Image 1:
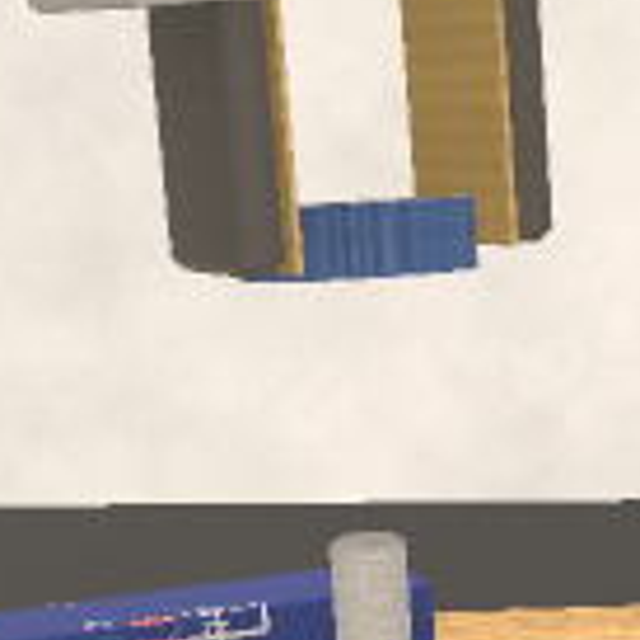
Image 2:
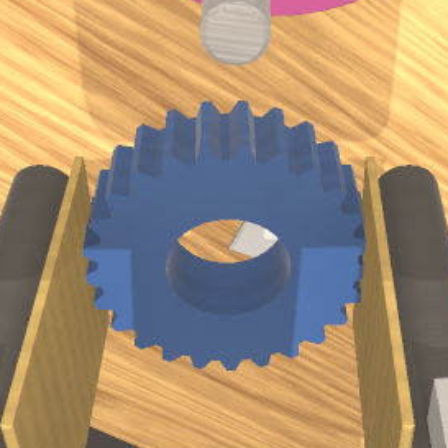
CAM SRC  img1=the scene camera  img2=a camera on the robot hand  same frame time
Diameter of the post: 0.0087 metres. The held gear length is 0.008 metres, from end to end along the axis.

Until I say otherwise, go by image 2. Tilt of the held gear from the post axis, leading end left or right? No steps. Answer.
Left

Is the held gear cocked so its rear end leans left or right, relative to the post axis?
Right

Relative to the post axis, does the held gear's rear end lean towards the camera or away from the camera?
Towards

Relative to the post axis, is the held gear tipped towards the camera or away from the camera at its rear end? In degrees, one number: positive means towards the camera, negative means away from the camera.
2.1

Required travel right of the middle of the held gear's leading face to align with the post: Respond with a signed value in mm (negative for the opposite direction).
0.1

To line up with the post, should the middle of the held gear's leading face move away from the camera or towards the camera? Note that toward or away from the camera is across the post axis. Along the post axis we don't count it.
Towards

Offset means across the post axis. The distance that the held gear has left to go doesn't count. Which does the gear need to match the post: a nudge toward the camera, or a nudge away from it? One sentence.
It needs a nudge toward the camera.
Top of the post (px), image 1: (366, 537)
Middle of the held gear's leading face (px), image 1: (359, 274)
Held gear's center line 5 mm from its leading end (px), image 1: (356, 228)
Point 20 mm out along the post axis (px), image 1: (353, 364)
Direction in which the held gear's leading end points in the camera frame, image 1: [0.06, 0.98, 0.19]
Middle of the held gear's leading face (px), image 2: (227, 218)
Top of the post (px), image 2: (235, 37)
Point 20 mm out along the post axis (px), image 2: (231, 128)
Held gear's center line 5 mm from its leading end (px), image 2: (228, 250)
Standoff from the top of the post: 30.4 mm
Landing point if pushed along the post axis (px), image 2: (233, 64)
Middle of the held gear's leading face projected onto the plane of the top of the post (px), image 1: (379, 542)

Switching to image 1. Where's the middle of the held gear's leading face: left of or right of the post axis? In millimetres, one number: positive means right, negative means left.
1.4

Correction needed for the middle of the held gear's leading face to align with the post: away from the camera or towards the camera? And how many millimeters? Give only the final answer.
3.4 mm away

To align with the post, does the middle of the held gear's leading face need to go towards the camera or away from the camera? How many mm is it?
3.4 mm away
